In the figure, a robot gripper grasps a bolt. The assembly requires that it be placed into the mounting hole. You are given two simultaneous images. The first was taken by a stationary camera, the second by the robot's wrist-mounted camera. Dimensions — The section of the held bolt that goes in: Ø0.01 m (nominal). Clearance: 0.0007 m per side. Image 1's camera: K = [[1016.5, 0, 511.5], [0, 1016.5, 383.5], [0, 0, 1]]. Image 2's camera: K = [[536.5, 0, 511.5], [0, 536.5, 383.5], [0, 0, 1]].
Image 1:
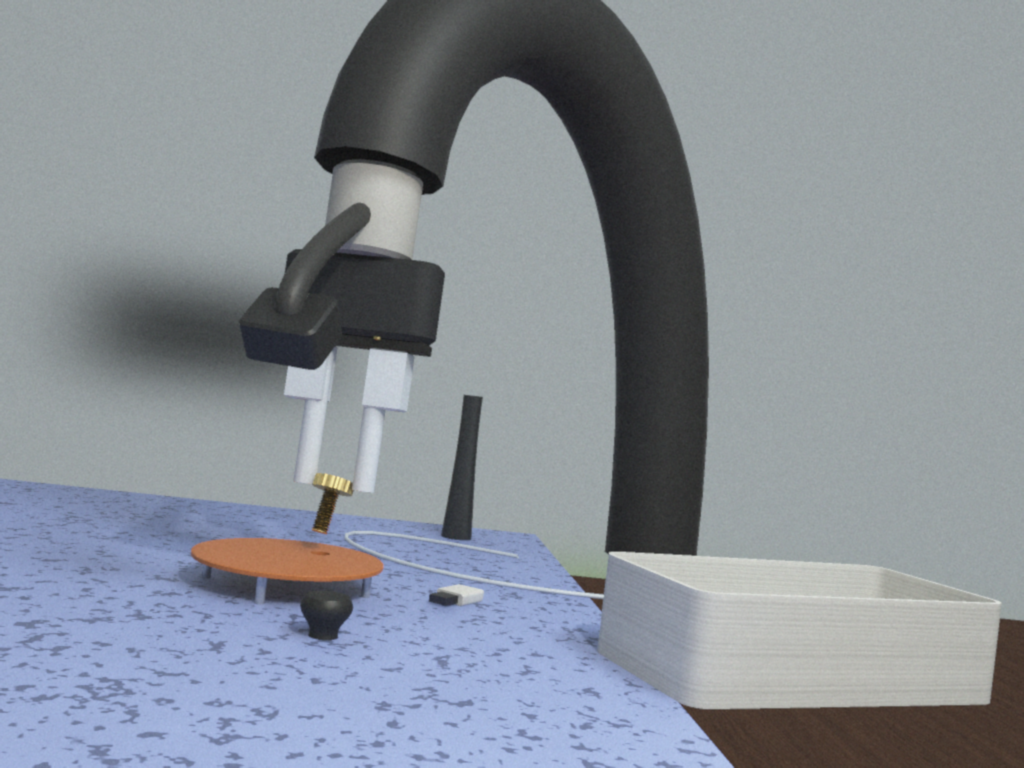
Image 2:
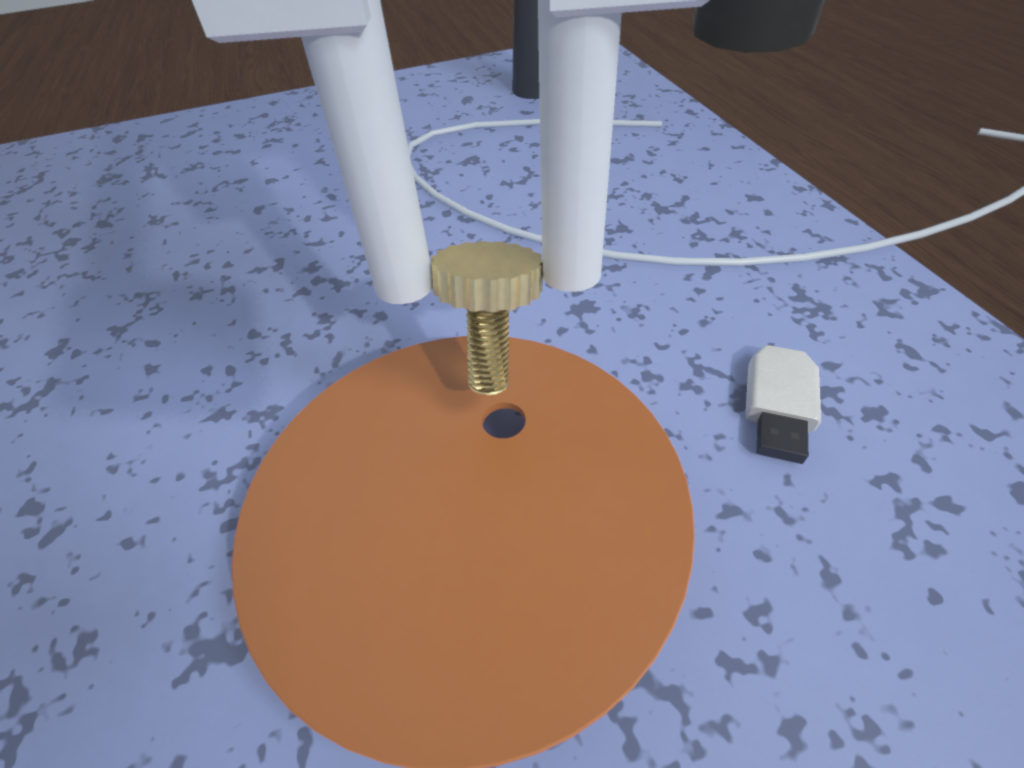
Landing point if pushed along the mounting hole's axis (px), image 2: (492,413)
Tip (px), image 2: (488,385)
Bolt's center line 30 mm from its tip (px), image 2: (487,267)
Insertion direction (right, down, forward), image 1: [-0.12, 0.99, 0.00]
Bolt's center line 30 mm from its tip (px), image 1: (334,482)
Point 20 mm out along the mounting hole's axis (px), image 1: (324,518)
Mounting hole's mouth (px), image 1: (320,553)
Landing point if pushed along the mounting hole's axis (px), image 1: (316,551)
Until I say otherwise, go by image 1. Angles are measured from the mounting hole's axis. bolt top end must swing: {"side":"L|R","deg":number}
{"side":"L","deg":10}
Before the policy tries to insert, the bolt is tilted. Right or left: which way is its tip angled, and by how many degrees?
Left, 10 degrees
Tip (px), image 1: (319,532)
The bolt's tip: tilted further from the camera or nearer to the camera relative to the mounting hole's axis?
Nearer
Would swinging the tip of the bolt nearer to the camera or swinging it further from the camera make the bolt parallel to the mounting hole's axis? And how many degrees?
Further, 15°
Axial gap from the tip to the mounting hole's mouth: 11.5 mm
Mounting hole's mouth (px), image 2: (503,420)
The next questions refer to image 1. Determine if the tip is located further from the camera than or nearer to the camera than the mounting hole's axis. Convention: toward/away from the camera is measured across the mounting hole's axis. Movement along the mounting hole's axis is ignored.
Further
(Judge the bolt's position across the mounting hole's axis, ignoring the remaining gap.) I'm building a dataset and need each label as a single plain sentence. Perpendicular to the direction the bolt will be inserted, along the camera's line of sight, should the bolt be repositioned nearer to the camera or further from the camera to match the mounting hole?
It should be repositioned nearer to the camera.
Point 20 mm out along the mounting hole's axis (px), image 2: (498,369)
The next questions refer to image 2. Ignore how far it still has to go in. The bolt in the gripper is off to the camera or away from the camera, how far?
Away from the camera, 2.7 mm.
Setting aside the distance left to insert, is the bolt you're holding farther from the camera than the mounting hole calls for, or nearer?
Farther
